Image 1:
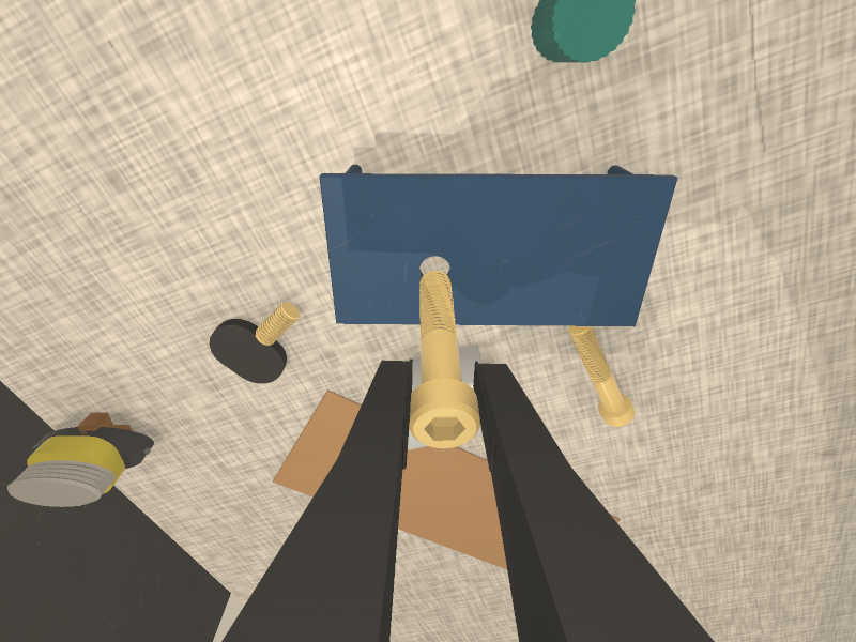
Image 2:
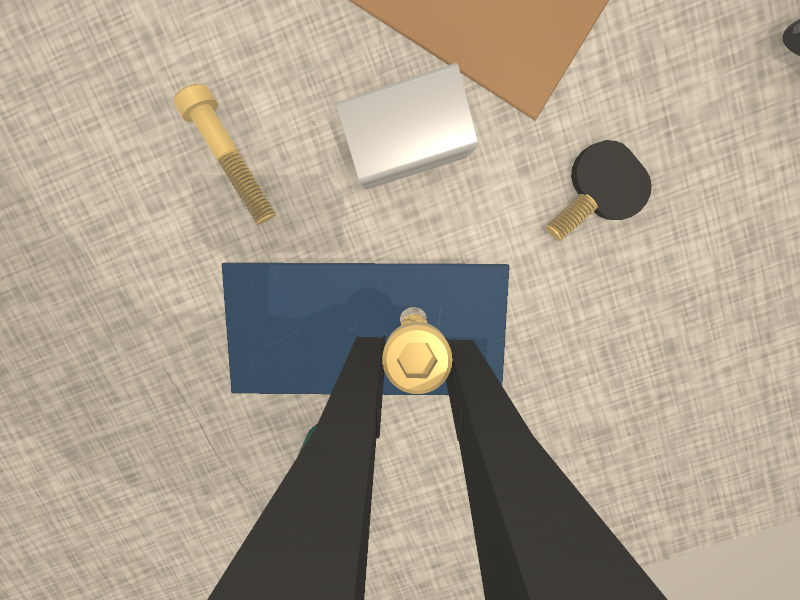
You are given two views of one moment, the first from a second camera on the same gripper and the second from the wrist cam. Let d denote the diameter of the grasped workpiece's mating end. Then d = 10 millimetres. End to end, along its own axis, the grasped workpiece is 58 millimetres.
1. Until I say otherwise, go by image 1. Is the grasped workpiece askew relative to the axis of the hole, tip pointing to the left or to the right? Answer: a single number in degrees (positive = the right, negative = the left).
-1.5
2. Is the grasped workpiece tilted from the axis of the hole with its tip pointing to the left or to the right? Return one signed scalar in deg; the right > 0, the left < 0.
-1.5
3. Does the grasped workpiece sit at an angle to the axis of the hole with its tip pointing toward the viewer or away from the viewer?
Toward
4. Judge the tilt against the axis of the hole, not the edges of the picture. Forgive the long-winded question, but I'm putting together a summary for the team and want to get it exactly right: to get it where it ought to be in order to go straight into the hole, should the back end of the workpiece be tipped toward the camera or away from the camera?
Toward
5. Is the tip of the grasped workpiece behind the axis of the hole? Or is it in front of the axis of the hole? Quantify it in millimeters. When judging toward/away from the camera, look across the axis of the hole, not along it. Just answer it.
In front, 0.2 mm
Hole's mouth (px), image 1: [435, 270]
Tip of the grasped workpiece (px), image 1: [435, 283]
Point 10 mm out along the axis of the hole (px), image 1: [435, 283]
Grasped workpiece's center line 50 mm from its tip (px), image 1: [442, 401]
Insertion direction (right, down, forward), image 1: [0.02, -0.51, 0.86]
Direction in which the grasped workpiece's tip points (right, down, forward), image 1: [-0.01, -0.61, 0.79]
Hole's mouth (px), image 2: [413, 320]
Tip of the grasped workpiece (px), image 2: [414, 327]
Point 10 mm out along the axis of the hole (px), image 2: [414, 326]
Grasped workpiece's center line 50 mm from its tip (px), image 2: [416, 353]
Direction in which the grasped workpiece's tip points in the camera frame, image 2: [0.04, -0.07, 1.00]
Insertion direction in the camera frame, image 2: [0.01, -0.19, 0.98]
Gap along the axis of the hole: 10.4 mm
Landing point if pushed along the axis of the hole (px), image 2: [413, 320]
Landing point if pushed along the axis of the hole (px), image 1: [435, 270]
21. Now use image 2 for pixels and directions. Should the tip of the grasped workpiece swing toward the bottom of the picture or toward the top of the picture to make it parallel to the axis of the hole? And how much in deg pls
Up, 7.1°
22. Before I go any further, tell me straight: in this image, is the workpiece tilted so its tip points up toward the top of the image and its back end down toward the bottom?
No
